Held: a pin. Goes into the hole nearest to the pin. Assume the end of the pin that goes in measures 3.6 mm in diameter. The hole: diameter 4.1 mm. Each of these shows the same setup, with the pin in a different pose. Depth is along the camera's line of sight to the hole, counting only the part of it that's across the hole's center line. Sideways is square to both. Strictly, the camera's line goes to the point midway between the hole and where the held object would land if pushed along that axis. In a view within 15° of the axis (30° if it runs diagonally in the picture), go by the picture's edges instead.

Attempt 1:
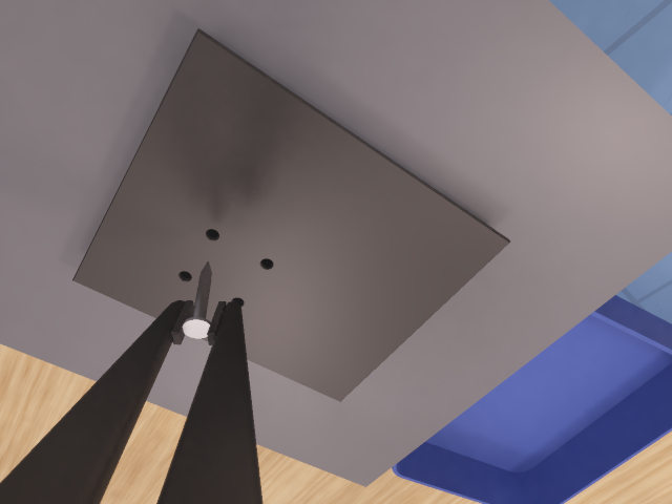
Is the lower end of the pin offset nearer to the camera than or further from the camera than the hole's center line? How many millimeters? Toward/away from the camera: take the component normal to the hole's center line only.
Further, 3.3 mm
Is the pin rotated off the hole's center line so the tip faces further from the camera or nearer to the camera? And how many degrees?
Nearer, 5.5°

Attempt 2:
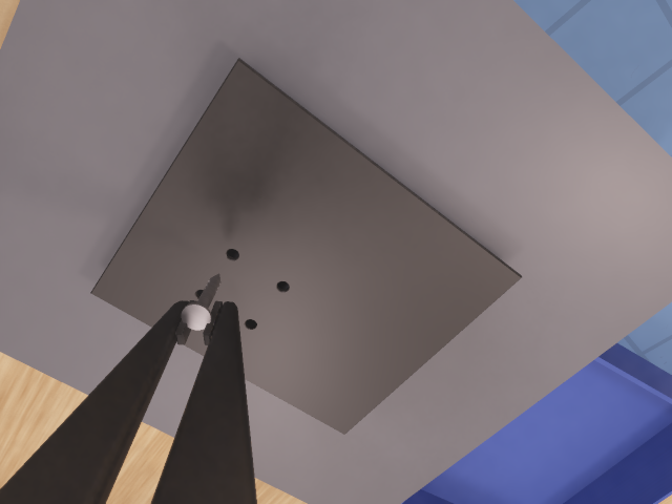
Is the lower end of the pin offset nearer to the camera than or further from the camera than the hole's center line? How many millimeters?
Further, 3.1 mm
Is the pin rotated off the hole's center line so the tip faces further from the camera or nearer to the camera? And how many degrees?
Further, 5.0°

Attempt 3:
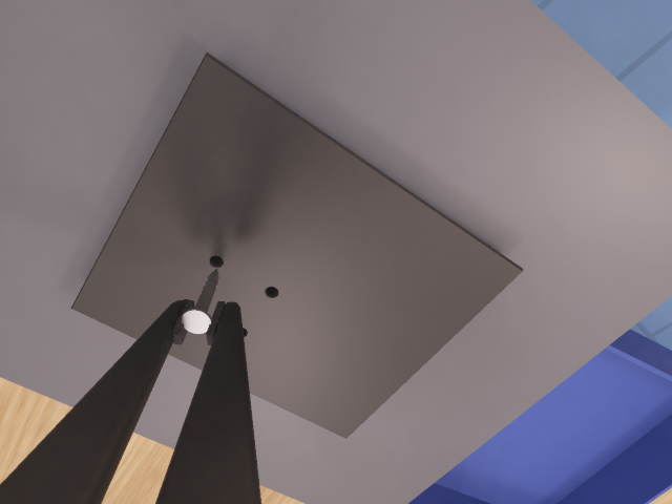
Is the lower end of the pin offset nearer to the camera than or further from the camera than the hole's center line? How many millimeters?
Further, 2.1 mm
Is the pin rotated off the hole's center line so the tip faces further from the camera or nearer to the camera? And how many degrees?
0.0°

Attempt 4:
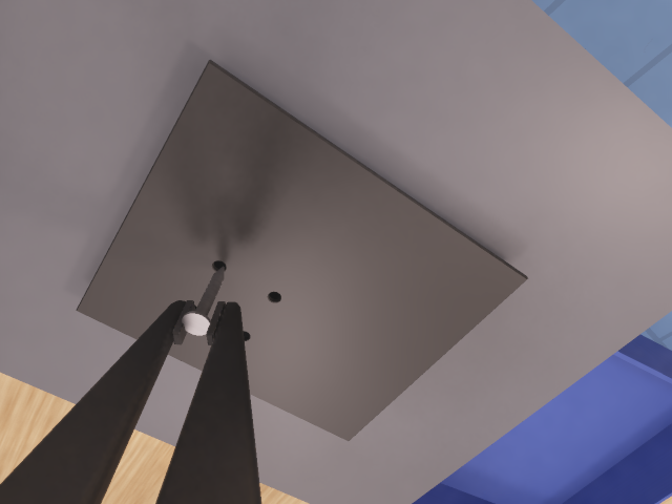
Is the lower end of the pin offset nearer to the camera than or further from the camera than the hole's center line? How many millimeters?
Nearer, 0.6 mm
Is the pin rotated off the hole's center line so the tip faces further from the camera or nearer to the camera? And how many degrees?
Nearer, 4.1°

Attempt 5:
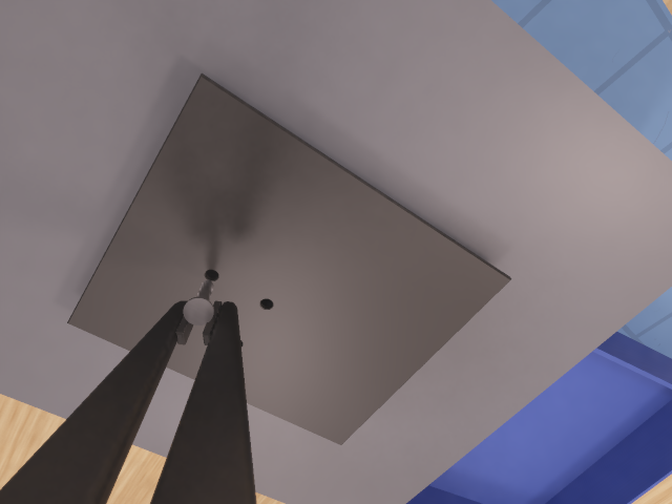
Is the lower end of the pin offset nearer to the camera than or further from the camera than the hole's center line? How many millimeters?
Further, 1.6 mm
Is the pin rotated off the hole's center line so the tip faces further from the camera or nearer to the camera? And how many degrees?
Further, 15.8°
